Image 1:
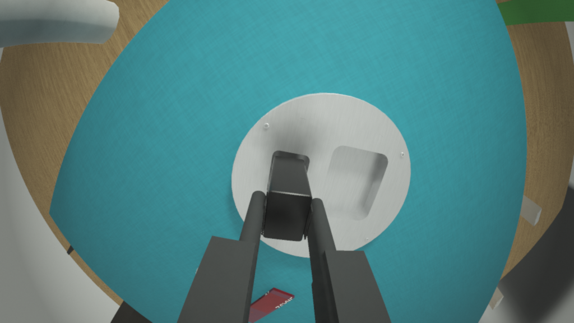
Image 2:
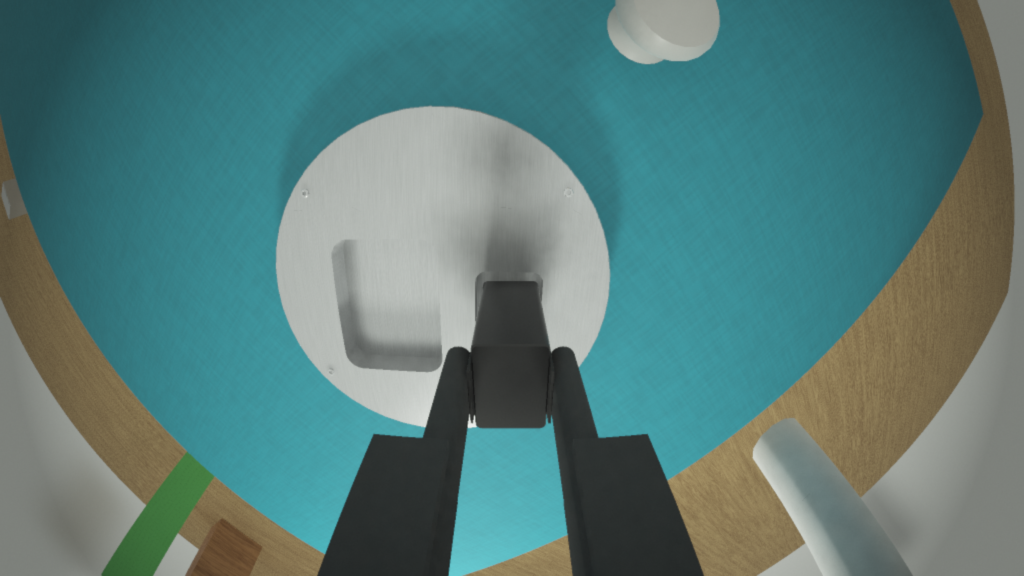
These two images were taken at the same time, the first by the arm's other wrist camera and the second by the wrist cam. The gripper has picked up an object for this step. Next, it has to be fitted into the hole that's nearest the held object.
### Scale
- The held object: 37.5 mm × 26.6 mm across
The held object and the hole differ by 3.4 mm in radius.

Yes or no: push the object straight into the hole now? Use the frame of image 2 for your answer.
No. Twist the object 2.1° clockwise, as seen from its back end. Then slide it straight in.
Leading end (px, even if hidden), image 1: (286, 176)
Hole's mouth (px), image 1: (287, 175)
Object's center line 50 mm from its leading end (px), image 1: (286, 208)
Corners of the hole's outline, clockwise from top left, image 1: (273, 149), (311, 156), (300, 199), (266, 193)
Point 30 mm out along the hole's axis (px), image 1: (286, 191)
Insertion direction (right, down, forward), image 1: [0.03, -0.35, 0.94]
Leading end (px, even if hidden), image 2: (510, 315)
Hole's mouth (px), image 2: (508, 313)
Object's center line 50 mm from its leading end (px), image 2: (510, 371)
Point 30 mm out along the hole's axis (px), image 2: (509, 342)
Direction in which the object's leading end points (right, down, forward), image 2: [0.00, -0.35, 0.94]
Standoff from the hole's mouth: 3.1 mm
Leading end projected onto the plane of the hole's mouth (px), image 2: (510, 313)
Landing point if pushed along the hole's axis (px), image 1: (286, 175)
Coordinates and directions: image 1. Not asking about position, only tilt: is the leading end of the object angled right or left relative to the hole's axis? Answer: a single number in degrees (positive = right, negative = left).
-1.7
